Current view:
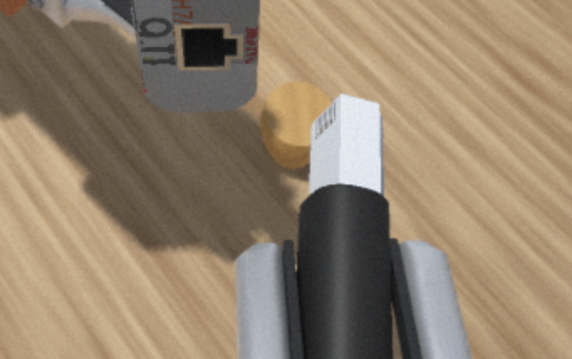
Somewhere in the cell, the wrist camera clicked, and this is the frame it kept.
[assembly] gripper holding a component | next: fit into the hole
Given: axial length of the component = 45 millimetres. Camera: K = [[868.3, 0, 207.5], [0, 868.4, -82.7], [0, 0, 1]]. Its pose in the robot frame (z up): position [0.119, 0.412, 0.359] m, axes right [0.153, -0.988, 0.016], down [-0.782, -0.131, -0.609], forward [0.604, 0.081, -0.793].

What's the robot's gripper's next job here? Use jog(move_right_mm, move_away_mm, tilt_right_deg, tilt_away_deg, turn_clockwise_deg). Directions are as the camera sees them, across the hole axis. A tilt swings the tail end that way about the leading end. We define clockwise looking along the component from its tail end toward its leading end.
jog(-22.7, -3.0, 7, -1, -19)
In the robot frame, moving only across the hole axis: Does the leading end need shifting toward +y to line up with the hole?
yes
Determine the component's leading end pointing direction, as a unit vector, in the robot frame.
[1.00, 0.04, -0.04]
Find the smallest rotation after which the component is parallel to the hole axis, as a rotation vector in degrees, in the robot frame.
[0, 2, 7]
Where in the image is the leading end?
[344, 113]
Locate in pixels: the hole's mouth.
[203, 47]
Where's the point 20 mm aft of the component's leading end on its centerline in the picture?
[343, 235]
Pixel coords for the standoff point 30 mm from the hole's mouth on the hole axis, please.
[204, 220]
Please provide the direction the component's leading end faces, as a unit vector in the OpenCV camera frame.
[0.11, -0.76, 0.64]
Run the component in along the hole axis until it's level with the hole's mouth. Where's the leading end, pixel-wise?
[336, 50]
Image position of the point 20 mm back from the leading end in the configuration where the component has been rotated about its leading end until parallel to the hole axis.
[359, 235]
